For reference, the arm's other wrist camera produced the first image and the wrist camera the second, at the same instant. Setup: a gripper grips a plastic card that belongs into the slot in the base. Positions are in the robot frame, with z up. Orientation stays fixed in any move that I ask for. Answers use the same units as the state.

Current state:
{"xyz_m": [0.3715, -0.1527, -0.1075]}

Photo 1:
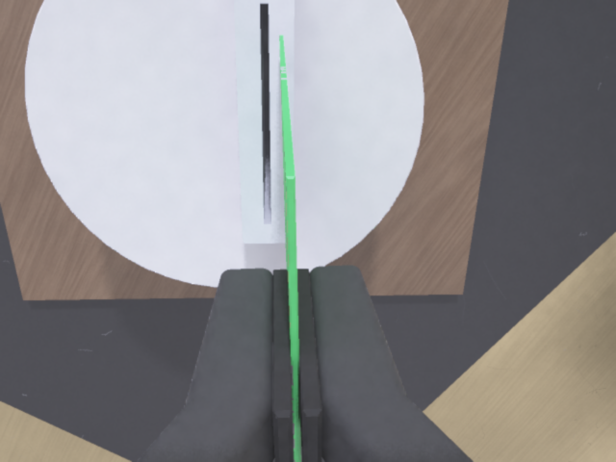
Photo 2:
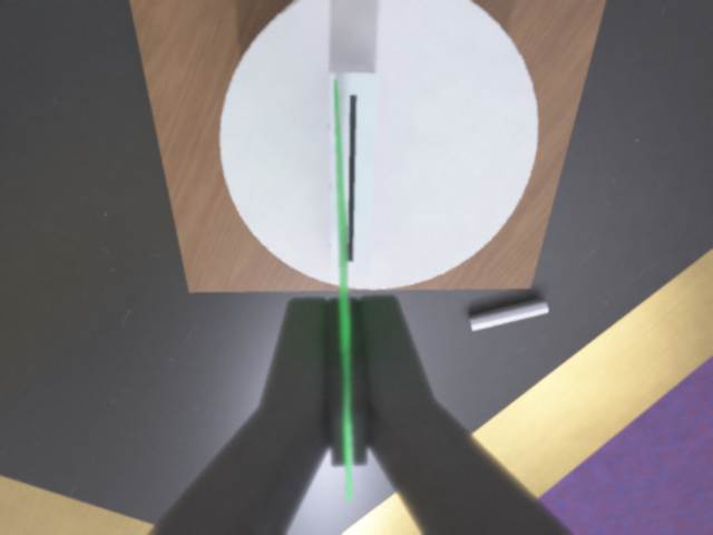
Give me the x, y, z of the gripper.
[0.3715, -0.1527, -0.1075]
